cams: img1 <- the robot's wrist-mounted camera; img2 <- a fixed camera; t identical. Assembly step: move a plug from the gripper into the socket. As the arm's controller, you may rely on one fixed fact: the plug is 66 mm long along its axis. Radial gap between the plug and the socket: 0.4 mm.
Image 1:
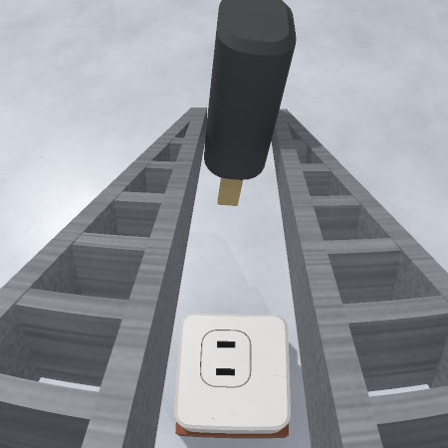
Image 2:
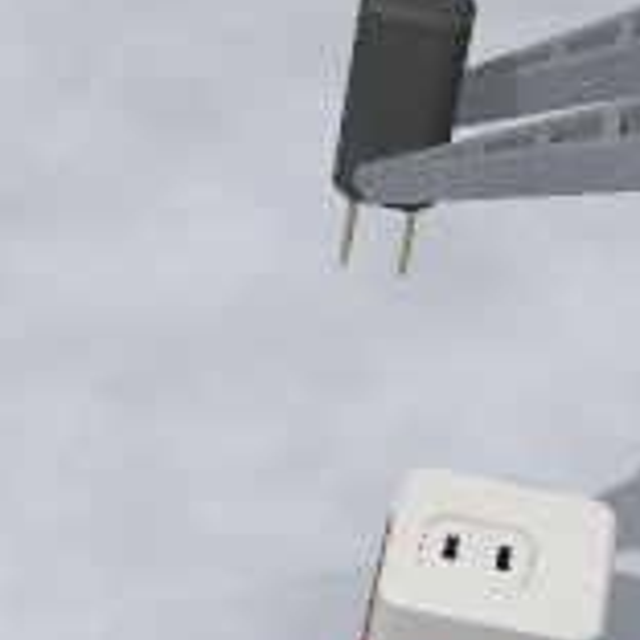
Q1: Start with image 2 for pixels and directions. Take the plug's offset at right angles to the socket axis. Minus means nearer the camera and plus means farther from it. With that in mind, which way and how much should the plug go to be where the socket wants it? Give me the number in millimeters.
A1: -0.9 mm
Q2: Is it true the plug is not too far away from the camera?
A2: No
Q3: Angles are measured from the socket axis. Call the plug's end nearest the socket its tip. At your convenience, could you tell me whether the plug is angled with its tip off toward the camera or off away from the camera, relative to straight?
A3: Toward
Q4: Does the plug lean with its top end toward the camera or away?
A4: away
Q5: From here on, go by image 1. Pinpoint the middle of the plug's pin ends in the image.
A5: (227, 187)
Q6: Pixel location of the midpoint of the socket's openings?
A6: (225, 358)
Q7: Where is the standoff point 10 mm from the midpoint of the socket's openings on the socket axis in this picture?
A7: (225, 352)
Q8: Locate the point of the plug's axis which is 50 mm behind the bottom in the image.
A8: (248, 69)
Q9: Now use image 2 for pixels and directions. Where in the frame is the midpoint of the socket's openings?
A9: (477, 553)
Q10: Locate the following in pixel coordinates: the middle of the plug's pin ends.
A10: (373, 263)
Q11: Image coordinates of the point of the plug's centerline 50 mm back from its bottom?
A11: (408, 62)
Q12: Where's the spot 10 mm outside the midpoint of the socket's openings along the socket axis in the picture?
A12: (484, 523)
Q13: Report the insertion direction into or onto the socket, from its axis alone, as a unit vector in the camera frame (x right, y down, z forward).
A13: [-0.12, 0.66, 0.74]
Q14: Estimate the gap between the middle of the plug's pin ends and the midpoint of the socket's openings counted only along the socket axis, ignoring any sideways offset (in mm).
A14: 80.8 mm
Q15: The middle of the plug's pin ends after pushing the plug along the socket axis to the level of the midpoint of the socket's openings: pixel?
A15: (328, 520)
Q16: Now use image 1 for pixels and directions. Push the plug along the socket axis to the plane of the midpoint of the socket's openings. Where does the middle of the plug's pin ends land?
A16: (229, 284)
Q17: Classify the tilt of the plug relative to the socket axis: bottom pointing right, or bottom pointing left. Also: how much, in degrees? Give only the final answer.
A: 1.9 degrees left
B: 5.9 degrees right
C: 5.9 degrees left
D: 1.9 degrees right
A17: C
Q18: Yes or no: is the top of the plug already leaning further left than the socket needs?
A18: no
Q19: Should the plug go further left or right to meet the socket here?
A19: left
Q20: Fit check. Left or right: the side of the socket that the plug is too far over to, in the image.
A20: Right
